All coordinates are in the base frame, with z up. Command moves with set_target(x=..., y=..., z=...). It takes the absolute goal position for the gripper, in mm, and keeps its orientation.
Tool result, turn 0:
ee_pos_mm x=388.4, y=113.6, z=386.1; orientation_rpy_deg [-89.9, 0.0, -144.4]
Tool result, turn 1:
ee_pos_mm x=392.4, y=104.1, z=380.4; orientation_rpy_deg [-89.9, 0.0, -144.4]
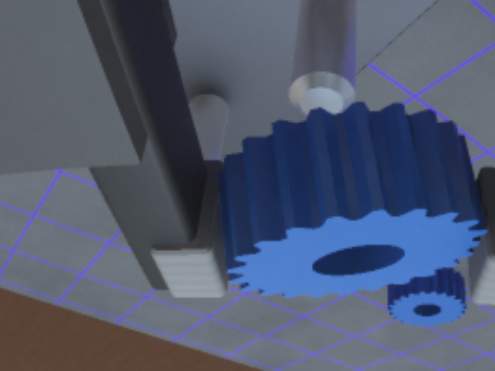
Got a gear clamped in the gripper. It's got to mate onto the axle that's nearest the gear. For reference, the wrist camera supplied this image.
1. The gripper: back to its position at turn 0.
set_target(x=388.4, y=113.6, z=386.1)

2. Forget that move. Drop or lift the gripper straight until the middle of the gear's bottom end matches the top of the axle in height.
set_target(x=392.4, y=104.1, z=363.5)
